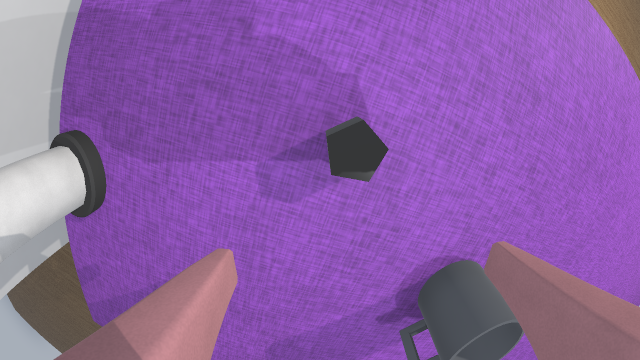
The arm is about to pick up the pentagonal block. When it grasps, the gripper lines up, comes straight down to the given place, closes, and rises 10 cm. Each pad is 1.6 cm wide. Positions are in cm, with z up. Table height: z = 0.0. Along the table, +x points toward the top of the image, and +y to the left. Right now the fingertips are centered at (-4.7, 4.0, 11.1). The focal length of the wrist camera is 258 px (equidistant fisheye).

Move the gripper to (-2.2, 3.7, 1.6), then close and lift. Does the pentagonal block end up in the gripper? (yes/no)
yes

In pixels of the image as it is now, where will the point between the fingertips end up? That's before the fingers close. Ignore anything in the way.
(352, 145)

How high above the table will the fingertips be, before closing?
1.6 cm
